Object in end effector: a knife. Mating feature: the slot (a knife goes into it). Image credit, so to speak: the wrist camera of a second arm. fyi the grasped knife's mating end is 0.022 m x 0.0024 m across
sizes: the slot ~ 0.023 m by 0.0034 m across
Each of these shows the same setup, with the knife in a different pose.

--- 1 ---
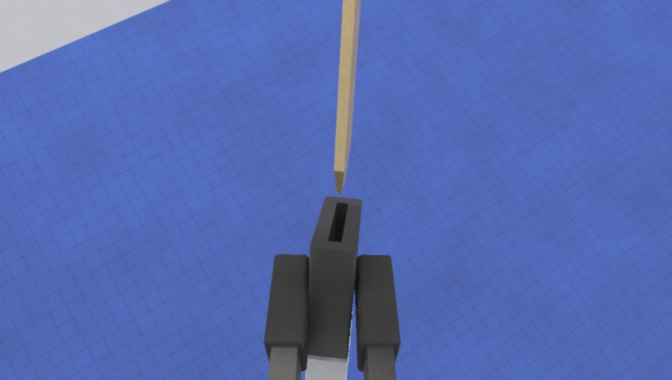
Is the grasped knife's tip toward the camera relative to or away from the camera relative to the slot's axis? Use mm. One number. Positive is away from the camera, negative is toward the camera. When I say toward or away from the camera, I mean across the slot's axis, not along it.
0.0
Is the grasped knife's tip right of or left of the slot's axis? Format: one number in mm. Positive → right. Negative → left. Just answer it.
0.0
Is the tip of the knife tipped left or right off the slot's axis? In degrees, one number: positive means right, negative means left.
0
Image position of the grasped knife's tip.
[341, 185]
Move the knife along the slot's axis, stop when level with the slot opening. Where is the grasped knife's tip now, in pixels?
[339, 220]
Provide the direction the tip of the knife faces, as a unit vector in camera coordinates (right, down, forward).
[-0.05, 0.92, 0.39]
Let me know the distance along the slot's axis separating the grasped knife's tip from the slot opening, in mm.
10.1 mm

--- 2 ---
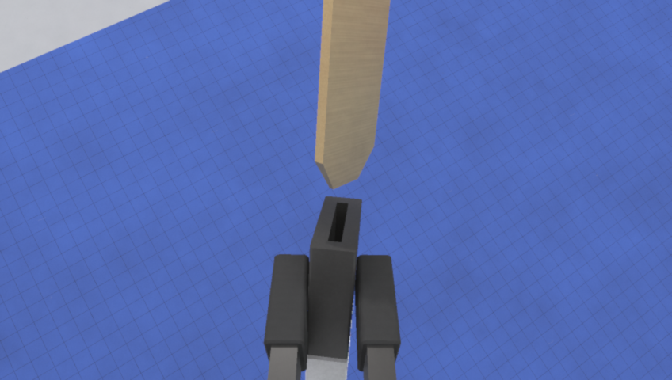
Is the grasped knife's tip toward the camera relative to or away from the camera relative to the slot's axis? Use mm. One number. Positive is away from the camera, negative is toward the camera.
-2.6
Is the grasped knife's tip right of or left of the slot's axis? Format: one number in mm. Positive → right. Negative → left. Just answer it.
0.7
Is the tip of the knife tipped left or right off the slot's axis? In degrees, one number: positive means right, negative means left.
-1
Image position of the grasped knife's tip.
[344, 183]
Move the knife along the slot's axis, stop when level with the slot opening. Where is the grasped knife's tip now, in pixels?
[341, 224]
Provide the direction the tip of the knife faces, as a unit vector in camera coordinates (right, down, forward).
[-0.07, 0.92, 0.38]
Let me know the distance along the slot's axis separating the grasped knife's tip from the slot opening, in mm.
11.9 mm

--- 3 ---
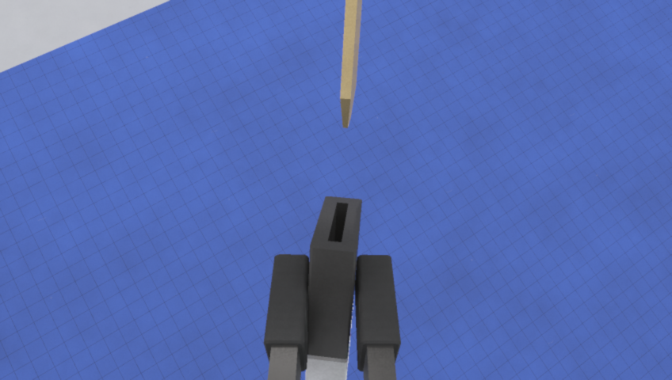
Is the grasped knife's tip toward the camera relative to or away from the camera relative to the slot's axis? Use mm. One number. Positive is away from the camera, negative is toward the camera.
3.6
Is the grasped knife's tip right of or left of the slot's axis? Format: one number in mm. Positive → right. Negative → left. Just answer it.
0.4
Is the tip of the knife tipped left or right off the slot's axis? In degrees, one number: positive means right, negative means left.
0
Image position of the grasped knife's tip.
[346, 122]
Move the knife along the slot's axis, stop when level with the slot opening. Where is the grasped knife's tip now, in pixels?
[340, 214]
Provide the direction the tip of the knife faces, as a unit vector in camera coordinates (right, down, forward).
[-0.05, 0.92, 0.39]
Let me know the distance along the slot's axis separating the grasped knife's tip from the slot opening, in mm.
25.9 mm
